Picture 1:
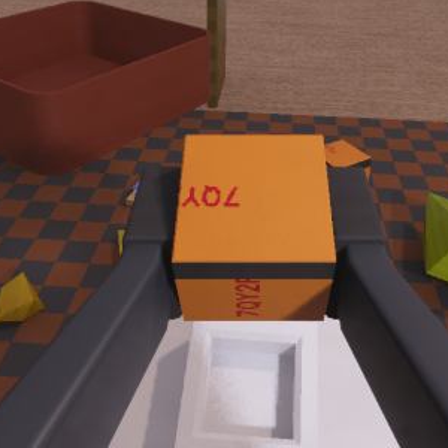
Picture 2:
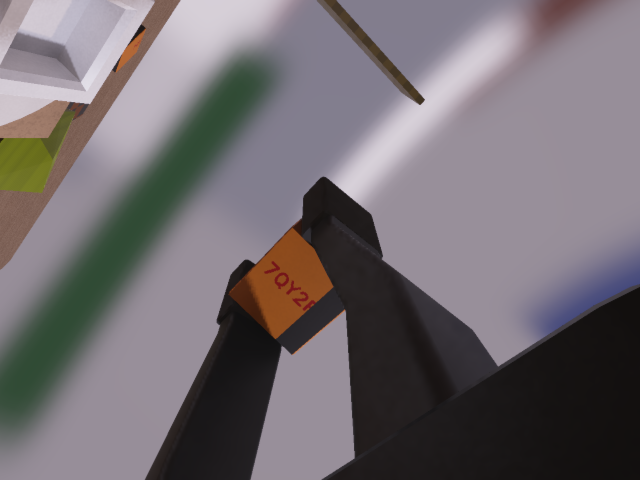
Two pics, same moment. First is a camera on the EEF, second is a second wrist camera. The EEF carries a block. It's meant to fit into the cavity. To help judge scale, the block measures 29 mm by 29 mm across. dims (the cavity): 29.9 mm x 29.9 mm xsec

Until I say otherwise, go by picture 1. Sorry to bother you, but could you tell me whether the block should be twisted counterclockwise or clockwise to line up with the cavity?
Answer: Clockwise
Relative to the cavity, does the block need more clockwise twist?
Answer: Yes.
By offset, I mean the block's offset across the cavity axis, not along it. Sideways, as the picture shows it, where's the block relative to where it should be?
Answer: Too far right
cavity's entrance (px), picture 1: [250, 383]
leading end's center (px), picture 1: [253, 258]
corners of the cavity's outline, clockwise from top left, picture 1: [211, 334], [296, 341], [294, 438], [199, 430]
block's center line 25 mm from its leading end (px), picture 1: [253, 194]
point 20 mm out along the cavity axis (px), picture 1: [249, 361]
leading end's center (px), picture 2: [275, 245]
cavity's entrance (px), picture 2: [72, 40]
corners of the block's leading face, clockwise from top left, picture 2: [291, 226], [318, 203], [264, 259], [227, 293]
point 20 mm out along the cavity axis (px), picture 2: [121, 88]
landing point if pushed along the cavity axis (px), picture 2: [68, 43]
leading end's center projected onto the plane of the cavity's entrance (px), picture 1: [253, 386]
